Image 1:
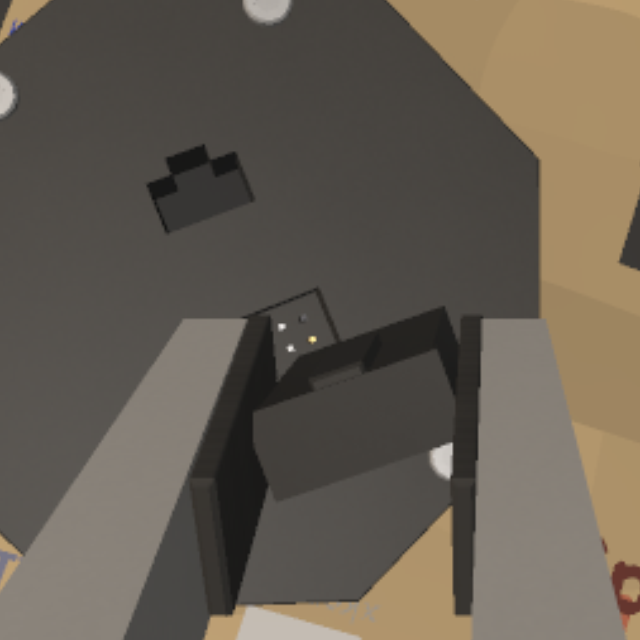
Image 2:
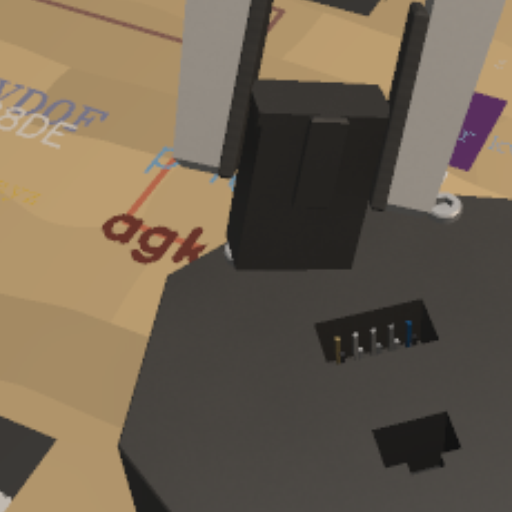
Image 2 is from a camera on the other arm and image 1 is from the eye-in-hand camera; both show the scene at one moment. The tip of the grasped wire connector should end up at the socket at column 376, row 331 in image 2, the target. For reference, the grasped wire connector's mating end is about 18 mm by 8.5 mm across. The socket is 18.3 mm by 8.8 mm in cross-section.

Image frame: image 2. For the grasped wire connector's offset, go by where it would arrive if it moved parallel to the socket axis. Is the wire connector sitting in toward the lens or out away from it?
out
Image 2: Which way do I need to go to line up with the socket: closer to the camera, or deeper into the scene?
Closer to the camera.
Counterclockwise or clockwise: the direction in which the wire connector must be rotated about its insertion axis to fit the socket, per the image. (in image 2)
counterclockwise
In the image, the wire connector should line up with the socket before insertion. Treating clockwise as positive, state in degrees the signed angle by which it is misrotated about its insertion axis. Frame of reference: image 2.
+2°
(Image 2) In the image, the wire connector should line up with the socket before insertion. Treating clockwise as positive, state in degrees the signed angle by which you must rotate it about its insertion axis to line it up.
-2°
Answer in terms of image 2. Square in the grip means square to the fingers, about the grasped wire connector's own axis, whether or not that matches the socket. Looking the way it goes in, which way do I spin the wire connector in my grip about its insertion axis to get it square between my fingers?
Clockwise
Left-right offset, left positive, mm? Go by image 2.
13.2 mm
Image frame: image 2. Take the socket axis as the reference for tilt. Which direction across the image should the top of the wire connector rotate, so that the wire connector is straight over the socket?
Left
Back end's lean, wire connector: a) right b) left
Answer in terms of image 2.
a
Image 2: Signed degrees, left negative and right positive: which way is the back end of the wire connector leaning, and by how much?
+13°
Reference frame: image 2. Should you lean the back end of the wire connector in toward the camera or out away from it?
toward
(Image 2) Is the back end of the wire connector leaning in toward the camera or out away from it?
away
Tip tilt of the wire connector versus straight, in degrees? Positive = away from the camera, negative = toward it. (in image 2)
-11°
